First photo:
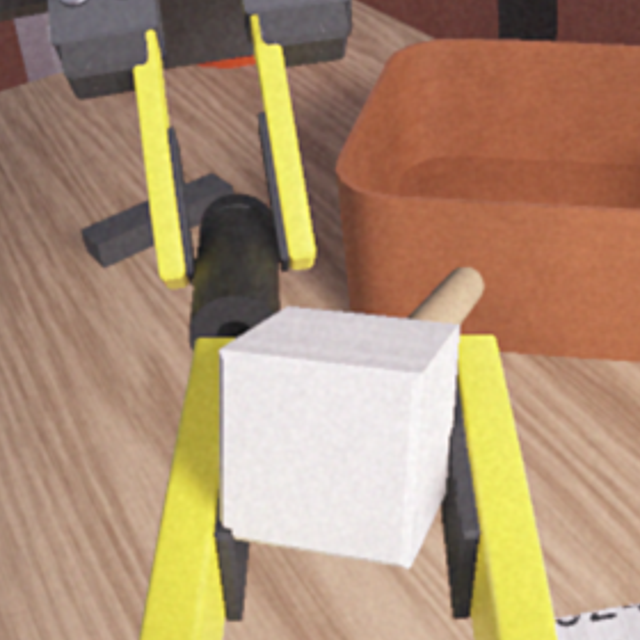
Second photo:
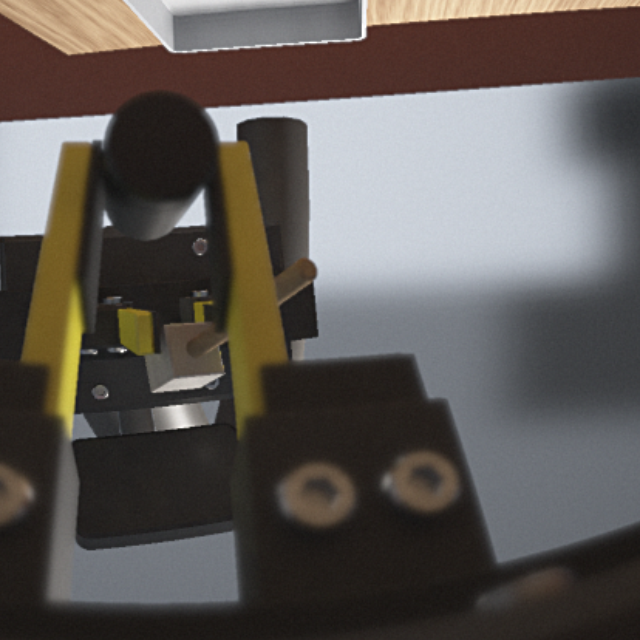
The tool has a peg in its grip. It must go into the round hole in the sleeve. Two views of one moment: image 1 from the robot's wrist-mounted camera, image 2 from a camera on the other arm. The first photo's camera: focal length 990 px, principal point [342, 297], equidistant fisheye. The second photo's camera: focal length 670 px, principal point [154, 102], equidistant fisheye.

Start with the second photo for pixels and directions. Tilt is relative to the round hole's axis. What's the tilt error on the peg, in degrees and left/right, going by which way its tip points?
19° right
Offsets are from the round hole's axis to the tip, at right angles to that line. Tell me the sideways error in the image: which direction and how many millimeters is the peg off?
Right, 29.2 mm
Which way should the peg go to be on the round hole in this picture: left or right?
left
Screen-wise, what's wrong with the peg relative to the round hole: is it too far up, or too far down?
It's too far down on the screen.
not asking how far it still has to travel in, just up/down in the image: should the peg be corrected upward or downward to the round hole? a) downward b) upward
b
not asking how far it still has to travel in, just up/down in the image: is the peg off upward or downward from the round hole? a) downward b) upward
a
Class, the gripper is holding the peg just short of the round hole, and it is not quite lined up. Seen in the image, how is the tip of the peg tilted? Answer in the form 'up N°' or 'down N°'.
up 19°
